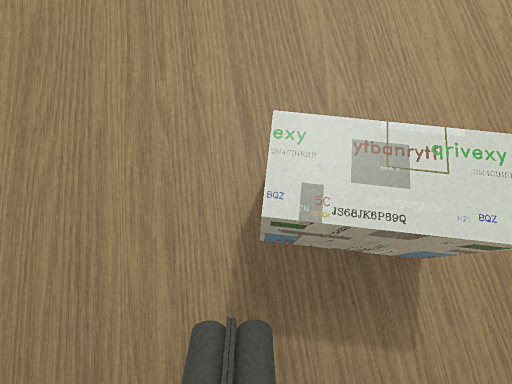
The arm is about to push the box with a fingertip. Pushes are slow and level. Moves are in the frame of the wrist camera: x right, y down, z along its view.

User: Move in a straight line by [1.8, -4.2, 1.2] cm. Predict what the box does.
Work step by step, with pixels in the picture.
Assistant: The push goes from [232, 328] to [277, 215].
In the picture, it goes mostly up.
The center of mass is at [361, 199]. Projected to the push's height, it's at [349, 207].
The push's line passes left of the center of mass.
Pushing up, left of the center of mass, turns it clockwise.
Answer: It slides, and turns clockwise by about 15° (seen from above).

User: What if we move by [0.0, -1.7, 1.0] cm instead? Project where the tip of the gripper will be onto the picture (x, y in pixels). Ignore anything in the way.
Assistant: [234, 277]

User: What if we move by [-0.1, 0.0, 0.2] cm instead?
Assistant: [229, 325]

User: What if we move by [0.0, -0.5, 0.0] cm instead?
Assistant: [232, 315]
